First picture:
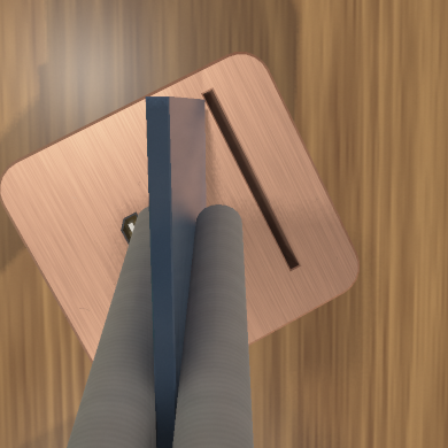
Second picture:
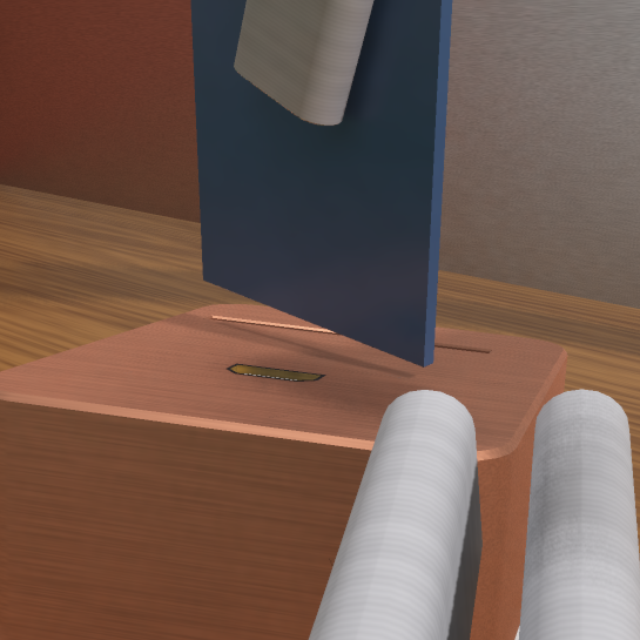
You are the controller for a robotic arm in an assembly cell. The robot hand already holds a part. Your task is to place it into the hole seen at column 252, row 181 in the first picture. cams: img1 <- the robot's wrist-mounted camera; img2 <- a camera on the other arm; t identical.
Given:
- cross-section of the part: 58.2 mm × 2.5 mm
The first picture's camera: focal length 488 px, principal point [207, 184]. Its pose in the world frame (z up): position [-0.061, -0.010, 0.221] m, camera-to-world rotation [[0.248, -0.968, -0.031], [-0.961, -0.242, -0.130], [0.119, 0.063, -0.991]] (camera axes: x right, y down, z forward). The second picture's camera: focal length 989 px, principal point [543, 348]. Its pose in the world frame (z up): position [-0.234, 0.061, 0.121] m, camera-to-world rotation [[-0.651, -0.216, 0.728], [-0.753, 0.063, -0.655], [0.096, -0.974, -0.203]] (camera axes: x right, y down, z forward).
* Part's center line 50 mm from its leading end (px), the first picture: [187, 261]
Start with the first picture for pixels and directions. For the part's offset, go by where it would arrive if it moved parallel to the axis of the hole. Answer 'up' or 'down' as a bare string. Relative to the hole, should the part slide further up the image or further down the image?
up
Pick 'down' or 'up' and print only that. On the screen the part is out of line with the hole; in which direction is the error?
down
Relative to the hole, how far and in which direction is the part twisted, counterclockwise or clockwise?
It's twisted 26° clockwise.
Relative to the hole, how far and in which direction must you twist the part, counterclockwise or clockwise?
Twist it 26° counterclockwise.
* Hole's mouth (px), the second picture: [346, 334]
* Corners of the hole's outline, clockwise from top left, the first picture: [202, 93], [212, 89], [299, 265], [290, 269]
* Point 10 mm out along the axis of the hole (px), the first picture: [260, 183]
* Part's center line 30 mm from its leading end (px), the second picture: [309, 159]
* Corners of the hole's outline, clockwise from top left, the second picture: [206, 318], [213, 316], [489, 349], [486, 352]
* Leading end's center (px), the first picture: [201, 204]
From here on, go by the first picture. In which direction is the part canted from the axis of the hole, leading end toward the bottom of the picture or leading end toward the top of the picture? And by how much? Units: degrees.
Up, 6 degrees
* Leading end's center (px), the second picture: [309, 319]
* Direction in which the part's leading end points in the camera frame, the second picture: [-0.09, 0.92, 0.38]
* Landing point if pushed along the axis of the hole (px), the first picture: [199, 202]
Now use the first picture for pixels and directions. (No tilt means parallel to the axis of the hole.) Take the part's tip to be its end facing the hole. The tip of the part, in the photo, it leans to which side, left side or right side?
right
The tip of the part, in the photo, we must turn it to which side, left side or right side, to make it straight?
left
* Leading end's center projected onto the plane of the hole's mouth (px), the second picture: [308, 348]
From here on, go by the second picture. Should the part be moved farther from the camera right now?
Yes
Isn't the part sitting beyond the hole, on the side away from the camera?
No
